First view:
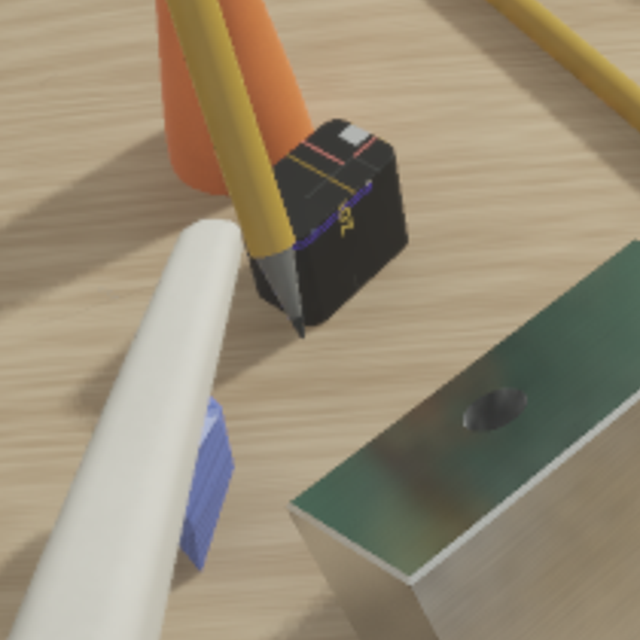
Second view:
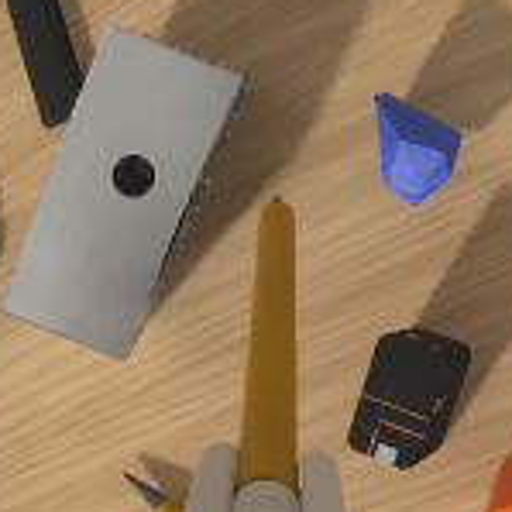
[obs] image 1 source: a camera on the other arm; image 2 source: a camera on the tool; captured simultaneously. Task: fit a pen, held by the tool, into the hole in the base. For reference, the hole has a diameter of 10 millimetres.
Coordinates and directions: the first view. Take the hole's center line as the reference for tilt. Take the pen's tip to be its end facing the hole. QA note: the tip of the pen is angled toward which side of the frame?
Left

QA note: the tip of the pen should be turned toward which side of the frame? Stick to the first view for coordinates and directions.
Right

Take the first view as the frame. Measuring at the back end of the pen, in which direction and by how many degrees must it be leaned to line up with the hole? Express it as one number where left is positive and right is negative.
+7°

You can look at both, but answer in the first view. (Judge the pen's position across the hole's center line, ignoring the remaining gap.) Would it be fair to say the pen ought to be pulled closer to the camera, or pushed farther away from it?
pulled

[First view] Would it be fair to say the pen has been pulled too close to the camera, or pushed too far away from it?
pushed

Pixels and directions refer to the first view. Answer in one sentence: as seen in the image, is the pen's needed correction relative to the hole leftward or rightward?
Its needed correction is rightward.

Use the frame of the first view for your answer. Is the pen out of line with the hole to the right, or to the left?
left

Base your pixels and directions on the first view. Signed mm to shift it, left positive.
-21.3 mm

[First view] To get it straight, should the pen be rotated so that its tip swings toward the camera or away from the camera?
Away from the camera
